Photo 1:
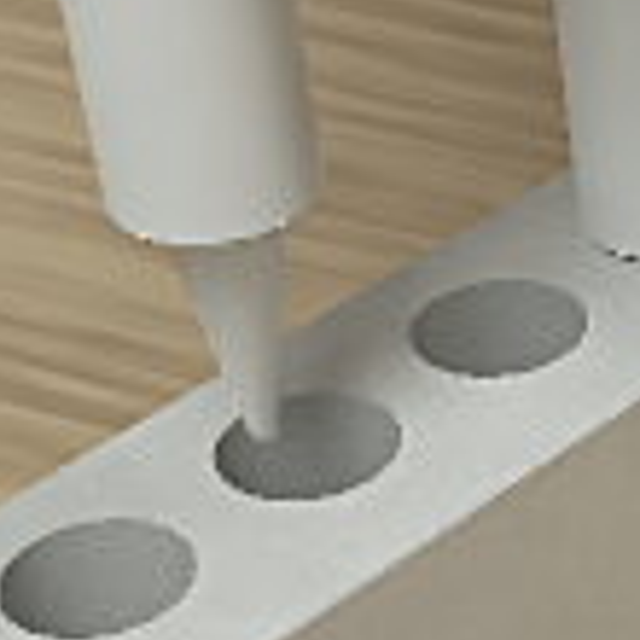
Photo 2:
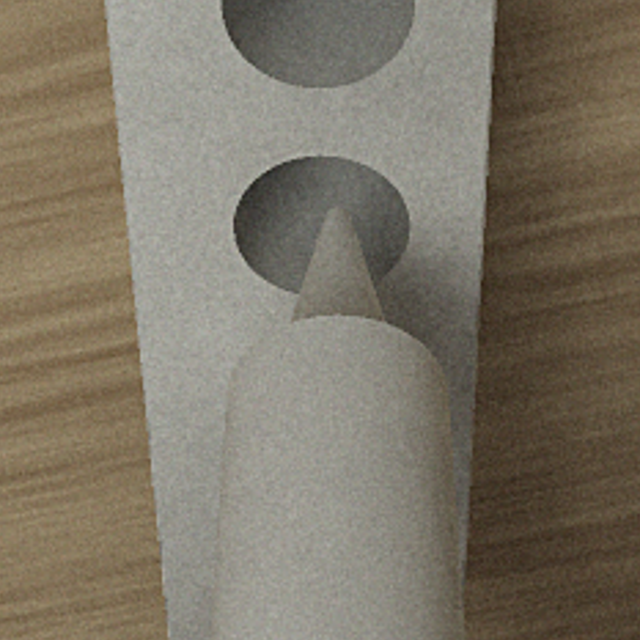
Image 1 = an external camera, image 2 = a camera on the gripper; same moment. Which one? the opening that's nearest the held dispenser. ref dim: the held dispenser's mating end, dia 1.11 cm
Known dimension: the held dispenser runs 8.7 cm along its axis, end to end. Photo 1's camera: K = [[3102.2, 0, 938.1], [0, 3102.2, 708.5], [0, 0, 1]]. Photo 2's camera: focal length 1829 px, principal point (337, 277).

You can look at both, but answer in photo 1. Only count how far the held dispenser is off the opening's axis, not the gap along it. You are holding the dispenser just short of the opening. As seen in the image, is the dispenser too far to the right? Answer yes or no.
No

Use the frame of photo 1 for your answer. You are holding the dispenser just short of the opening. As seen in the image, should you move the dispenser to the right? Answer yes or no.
Yes

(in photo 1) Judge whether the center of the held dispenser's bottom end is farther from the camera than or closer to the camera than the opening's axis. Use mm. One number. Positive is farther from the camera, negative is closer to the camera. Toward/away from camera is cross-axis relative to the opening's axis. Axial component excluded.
-1

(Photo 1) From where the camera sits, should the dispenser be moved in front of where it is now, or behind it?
behind
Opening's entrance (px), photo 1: (308, 446)
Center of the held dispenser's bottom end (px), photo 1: (264, 433)
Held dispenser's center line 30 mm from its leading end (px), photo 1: (204, 128)
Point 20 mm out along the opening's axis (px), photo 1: (271, 250)
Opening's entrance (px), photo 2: (321, 228)
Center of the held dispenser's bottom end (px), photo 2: (337, 217)
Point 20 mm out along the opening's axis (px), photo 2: (320, 370)
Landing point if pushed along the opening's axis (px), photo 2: (337, 200)
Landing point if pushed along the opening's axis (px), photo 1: (268, 457)

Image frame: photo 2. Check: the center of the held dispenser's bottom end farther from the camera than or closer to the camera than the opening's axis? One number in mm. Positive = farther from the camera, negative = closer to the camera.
-3

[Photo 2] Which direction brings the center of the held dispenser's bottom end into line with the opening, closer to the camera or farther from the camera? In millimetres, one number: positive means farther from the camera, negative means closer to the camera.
3

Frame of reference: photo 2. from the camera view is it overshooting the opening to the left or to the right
to the right

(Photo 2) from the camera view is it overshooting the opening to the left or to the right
to the right
